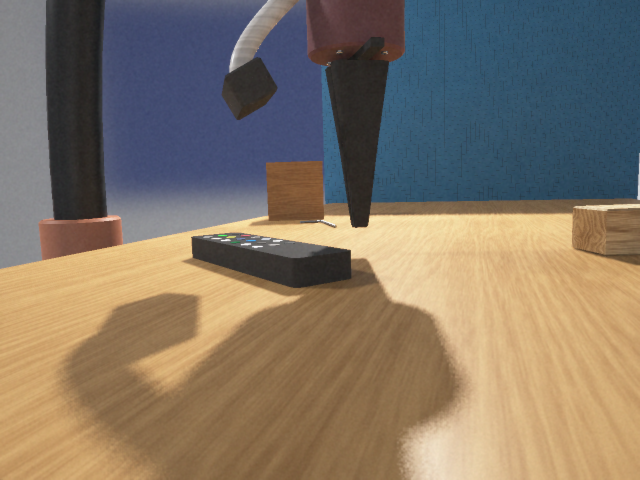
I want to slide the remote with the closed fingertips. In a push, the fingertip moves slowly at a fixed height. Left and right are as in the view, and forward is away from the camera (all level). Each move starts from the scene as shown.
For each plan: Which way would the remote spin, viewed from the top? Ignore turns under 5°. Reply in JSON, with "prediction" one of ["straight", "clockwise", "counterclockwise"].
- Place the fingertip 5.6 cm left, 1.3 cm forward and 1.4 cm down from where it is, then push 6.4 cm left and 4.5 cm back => {"prediction": "counterclockwise"}
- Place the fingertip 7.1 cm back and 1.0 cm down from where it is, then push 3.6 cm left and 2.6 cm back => {"prediction": "clockwise"}
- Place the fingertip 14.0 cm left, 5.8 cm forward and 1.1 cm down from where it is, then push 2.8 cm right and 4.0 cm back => {"prediction": "straight"}
